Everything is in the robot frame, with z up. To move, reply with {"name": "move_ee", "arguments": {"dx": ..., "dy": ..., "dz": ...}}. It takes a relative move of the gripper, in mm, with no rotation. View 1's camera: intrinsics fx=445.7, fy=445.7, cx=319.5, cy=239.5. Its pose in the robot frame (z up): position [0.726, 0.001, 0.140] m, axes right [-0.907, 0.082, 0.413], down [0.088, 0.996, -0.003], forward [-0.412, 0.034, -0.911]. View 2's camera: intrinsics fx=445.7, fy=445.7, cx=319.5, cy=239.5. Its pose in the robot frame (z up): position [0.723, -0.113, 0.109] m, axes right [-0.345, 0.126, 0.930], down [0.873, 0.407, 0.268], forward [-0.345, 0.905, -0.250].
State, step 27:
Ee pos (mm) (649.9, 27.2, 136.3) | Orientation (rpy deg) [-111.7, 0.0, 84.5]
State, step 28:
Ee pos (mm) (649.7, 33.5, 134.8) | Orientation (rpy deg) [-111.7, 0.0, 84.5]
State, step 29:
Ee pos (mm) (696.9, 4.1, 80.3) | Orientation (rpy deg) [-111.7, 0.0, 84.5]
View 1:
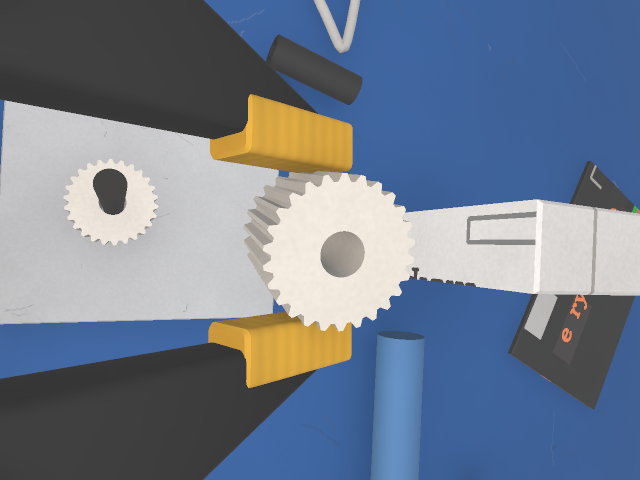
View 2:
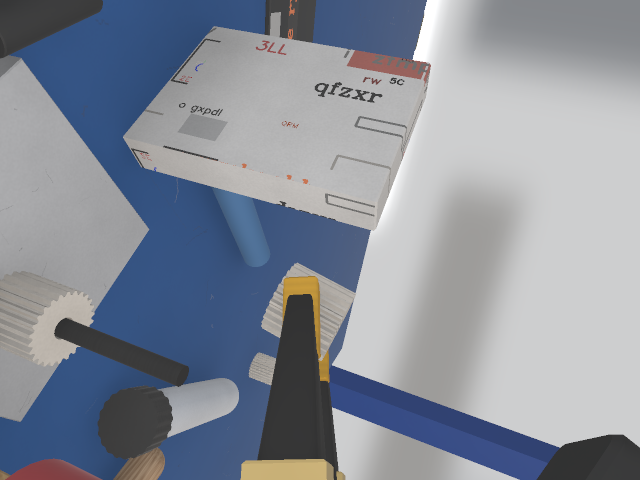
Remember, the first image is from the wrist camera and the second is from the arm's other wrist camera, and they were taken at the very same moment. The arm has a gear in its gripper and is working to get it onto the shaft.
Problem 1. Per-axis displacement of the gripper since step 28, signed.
(47.2, -29.4, -54.5)

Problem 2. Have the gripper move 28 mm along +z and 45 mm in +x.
{"name": "move_ee", "arguments": {"dx": 45.0, "dy": 0.0, "dz": 28.0}}

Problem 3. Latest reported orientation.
[-111.7, 0.0, 84.5]

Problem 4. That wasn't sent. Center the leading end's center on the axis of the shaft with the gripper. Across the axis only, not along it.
{"name": "move_ee", "arguments": {"dx": 28.2, "dy": -10.3, "dz": 0.0}}
